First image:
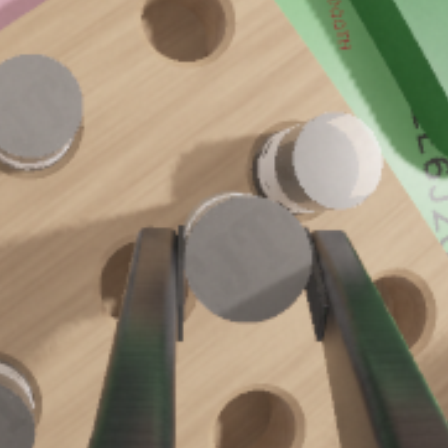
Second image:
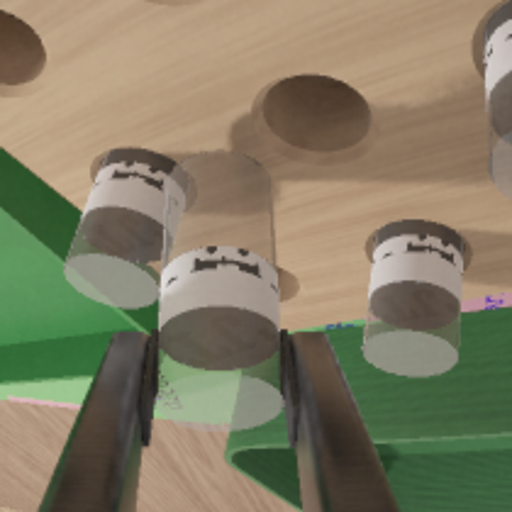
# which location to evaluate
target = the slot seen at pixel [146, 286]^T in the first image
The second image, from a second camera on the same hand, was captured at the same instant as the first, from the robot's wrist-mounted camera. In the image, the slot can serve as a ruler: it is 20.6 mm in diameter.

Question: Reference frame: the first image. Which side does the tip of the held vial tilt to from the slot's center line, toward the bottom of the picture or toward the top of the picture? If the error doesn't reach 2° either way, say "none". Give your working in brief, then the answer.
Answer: Tip at (228, 237)
30 mm back along its center line: (239, 250)
If it were straight, that would be at (272, 237)
The difference has a component of 13.2 px toward the bottom of the picture
At about 5.59 px/mm, that's 13.2 / 5.59 = 2.4 mm
Its rear end leans asin(2.4 / 30) = 5° that way, so its tip points toward the top of the picture
Answer: Up
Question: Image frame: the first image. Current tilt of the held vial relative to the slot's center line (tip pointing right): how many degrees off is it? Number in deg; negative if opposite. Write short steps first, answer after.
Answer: Tip at (228, 237)
30 mm back along its center line: (239, 250)
If it were straight, that would be at (272, 237)
The difference has a component of 31.9 px left
At about 5.33 px/mm, that's 31.9 / 5.33 = 6.0 mm
Its rear end leans asin(6.0 / 30) = 12° that way, so its tip points right
Answer: 12
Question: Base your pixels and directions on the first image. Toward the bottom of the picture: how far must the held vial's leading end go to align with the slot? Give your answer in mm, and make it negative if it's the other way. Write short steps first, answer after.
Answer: Tip at (228, 237), slot at (146, 286)
Gap along the axis ≈ 9.6 mm
Pushed straight in, it lands at (216, 237)
Its miss has a component of 47.7 px toward the top of the picture
Scale that way ≈ 4.4 px/mm
Offset = 47.7 / 4.4 = 10.8 mm
Answer: 10.8
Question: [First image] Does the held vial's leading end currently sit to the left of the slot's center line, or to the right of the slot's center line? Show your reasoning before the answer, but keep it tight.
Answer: Tip at (228, 237), slot at (146, 286)
Gap along the axis ≈ 9.6 mm
Pushed straight in, it lands at (216, 237)
Its miss has a component of 70.8 px right
Scale that way ≈ 4.32 px/mm
Offset = 70.8 / 4.32 = 16.4 mm
Answer: Right
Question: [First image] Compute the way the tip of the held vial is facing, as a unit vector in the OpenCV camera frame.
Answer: [-0.01, 0.01, 1.00]
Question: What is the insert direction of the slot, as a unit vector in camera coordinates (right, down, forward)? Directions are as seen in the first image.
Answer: [-0.21, 0.09, 0.97]
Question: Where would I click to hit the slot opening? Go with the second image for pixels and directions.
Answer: (315, 122)
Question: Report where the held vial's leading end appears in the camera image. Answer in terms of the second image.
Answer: (219, 184)
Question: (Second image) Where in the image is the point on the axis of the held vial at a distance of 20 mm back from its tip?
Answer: (219, 267)
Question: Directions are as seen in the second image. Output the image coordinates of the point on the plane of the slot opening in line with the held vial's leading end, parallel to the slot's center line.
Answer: (229, 147)
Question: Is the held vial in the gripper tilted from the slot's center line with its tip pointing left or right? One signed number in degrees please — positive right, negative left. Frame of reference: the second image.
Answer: -11
